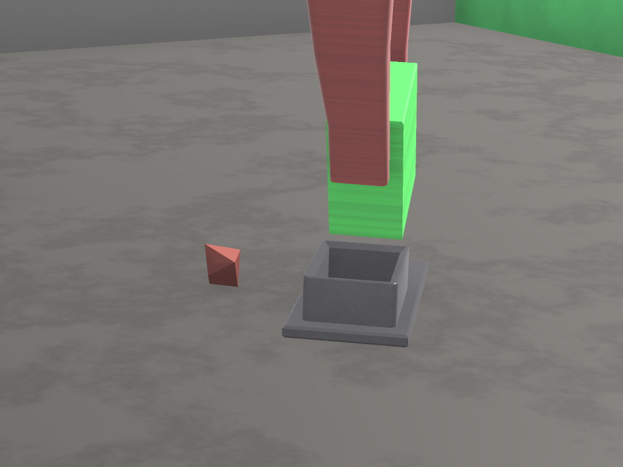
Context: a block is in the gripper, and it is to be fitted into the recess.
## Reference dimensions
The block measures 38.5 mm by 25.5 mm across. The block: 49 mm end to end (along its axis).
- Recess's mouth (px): (358, 260)
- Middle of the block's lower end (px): (373, 205)
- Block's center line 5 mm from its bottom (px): (373, 193)
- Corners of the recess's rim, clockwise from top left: (329, 242), (400, 247), (389, 280), (312, 274)
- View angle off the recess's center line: 73°
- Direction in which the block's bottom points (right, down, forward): [0.03, 0.79, 0.61]
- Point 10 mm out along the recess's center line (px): (359, 234)
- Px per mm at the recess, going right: 2.8
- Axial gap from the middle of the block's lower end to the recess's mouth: 22.0 mm
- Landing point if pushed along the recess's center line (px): (371, 263)
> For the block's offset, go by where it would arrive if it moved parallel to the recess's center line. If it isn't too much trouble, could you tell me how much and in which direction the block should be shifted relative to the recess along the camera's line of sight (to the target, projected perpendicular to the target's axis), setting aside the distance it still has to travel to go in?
3.4 mm away from the camera
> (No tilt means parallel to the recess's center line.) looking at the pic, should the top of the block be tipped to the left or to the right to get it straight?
right
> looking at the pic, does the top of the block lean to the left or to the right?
left
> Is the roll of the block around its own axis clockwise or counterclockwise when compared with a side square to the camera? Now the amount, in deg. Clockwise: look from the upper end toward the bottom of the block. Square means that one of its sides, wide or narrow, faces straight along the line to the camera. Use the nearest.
8° clockwise
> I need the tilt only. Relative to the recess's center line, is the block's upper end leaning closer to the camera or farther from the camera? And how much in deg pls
21° closer
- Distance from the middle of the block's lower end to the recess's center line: 5.8 mm
